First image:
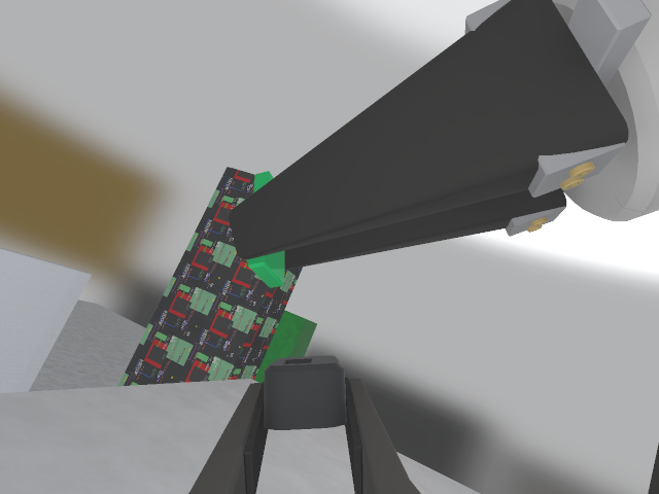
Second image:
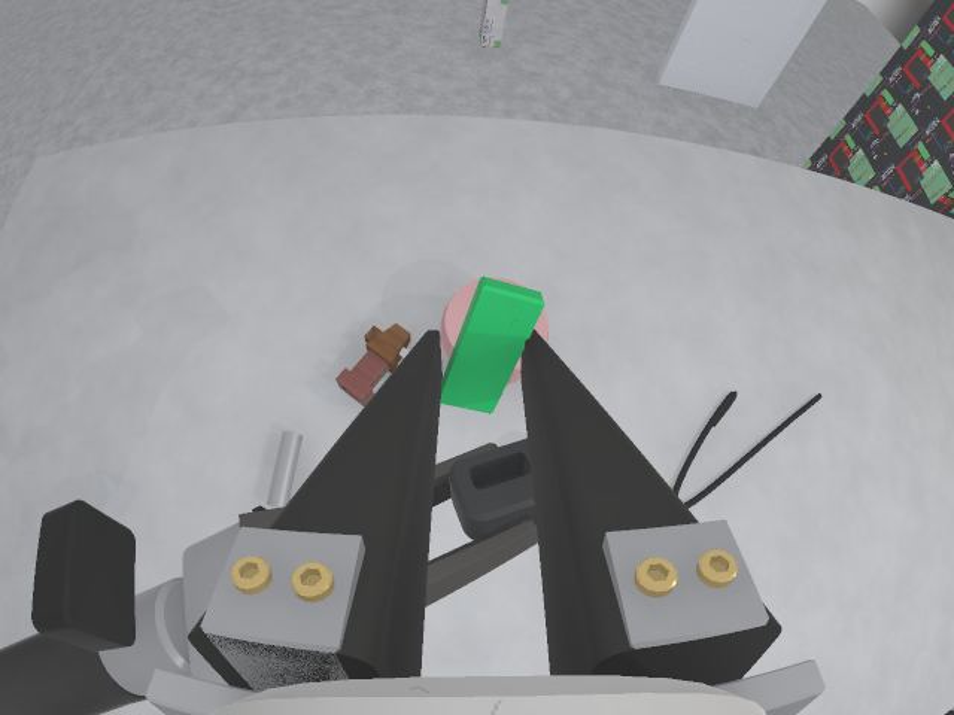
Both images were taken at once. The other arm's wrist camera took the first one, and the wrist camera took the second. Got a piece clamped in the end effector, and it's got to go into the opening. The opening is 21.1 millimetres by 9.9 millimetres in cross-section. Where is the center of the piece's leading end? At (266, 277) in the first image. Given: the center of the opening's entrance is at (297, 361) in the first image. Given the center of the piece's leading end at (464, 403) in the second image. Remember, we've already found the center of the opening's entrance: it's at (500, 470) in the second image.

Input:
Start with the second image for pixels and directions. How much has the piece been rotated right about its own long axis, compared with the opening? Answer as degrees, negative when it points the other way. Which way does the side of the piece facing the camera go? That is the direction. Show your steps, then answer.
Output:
Across its tip, its midline runs from (438, 398) to (489, 408)
Matched to the opening, that would run from (440, 404) to (487, 402)
So it's rolled about 18° left
=> -18
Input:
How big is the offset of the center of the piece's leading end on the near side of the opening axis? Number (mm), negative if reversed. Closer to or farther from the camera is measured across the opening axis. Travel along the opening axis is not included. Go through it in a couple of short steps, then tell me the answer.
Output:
The second image: tip at (464, 403), opening at (500, 470)
The first image: tip at (266, 277), opening at (297, 361)
Let g be the gap along the axis, d the offset away from the second image's camera, and s the offset to the right in the second image
s ≈ -11.3 mm
In the second image it looks 19.9 mm out along the axis: 0.53 g + 0.85 d + 0.05 s = 19.9
In the first image it looks 28.3 mm out along the axis: 1.0 g + 0.03 d + 0.07 s = 28.3
Solving: g = 28.9 mm, d = 6.1 mm
=> -6.1
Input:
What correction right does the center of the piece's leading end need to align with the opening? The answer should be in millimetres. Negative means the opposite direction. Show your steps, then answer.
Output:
Tip at (464, 403), opening at (500, 470)
Gap along the axis ≈ 28.9 mm
Pushed straight in, it lands at (467, 455)
Its miss has a component of 32.7 px left
Scale that way ≈ 2.89 px/mm
Offset = 32.7 / 2.89 = 11.3 mm
=> 11.3
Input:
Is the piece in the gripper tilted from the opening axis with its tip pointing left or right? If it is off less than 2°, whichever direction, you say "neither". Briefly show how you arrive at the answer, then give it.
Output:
Tip at (464, 403)
30 mm back along its center line: (497, 326)
If it were straight, that would be at (460, 330)
The difference has a component of 37.1 px right
At about 3.76 px/mm, that's 37.1 / 3.76 = 9.9 mm
Its tail end leans asin(9.9 / 30) = 19° that way, so its tip points left
=> Left
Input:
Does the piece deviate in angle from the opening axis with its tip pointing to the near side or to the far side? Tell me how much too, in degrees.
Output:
7° to the near side
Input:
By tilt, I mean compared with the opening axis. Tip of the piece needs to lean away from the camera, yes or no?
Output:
Yes
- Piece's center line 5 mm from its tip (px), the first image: (267, 265)
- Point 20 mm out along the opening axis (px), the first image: (296, 304)
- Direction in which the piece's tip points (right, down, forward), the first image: [0.05, 0.84, -0.54]
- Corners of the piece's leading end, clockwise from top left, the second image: (438, 392), (489, 403), (490, 414), (438, 404)
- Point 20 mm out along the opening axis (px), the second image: (501, 436)
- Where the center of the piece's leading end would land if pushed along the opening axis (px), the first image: (267, 364)
